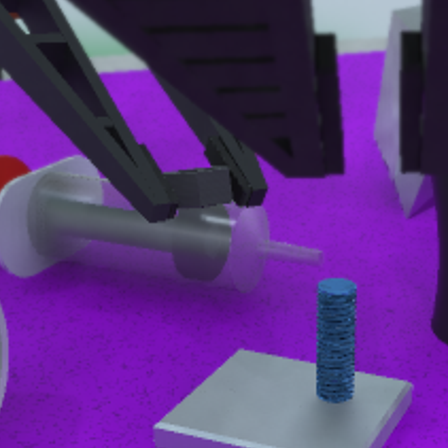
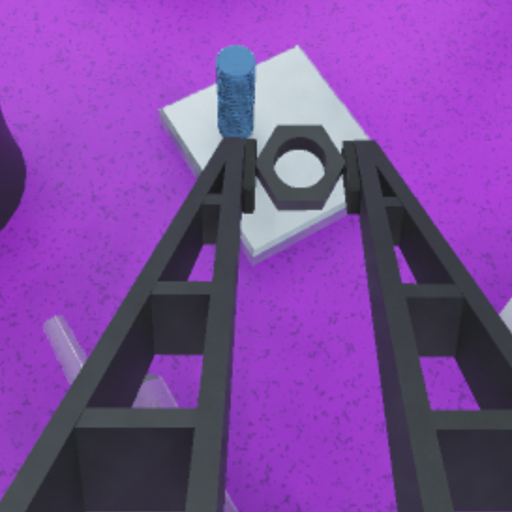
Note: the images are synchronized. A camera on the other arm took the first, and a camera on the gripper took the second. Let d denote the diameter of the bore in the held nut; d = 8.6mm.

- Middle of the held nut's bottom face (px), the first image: x=200, y=204
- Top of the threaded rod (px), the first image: x=336, y=285
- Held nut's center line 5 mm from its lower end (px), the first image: x=197, y=179
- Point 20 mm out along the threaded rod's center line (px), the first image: x=338, y=183
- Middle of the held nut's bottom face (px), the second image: x=298, y=174
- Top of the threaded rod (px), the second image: x=236, y=60
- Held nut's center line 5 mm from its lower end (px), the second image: x=299, y=165
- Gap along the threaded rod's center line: 9.6 mm
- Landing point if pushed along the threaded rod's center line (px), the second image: x=295, y=201
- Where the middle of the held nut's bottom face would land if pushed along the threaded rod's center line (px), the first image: x=203, y=249
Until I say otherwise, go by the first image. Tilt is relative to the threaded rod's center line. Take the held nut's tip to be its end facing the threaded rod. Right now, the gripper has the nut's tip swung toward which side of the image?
Right
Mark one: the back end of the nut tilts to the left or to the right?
left
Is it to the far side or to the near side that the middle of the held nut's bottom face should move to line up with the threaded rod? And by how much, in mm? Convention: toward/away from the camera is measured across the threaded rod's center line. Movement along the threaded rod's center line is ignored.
Near side, 19.5 mm
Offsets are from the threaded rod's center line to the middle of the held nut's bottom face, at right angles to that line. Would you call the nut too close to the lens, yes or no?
No
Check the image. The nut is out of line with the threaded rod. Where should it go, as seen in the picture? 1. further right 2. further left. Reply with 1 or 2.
1
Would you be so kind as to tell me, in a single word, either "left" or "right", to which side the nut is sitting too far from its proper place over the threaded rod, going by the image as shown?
left
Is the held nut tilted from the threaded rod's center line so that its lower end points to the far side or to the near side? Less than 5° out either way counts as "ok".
Near side
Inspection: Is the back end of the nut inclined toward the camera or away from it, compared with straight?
The back end is inclined 12° away from the camera.
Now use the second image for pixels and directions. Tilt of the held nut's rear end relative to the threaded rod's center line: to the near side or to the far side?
Near side
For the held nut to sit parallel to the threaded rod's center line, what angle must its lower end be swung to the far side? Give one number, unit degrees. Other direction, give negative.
-13
